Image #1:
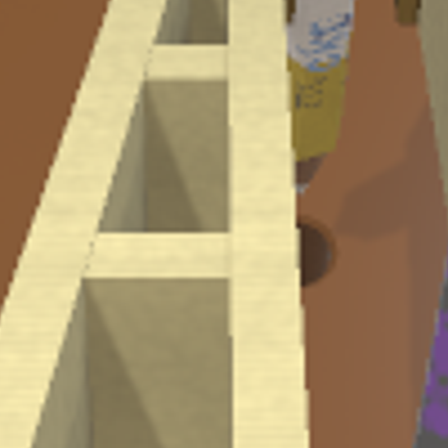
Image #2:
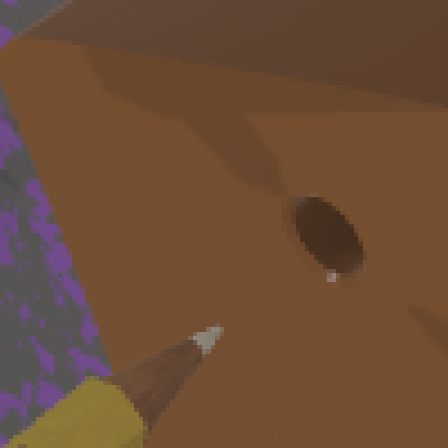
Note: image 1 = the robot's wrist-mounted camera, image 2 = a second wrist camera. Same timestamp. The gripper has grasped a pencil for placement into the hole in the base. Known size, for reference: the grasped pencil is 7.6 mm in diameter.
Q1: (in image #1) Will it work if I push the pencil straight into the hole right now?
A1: Yes. It's lined up and straight, so push it straight in.
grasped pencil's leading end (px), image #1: (300, 190)
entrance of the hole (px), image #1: (294, 251)
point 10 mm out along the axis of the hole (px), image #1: (298, 211)
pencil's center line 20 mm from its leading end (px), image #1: (308, 92)
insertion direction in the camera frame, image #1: [0.00, 0.66, 0.75]
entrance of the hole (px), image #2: (324, 240)
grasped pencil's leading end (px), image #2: (219, 329)
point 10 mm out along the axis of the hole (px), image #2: (254, 297)
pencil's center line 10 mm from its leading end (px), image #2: (141, 392)
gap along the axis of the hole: 15.1 mm
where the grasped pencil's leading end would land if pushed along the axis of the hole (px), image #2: (326, 240)
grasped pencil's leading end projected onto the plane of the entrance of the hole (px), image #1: (294, 253)
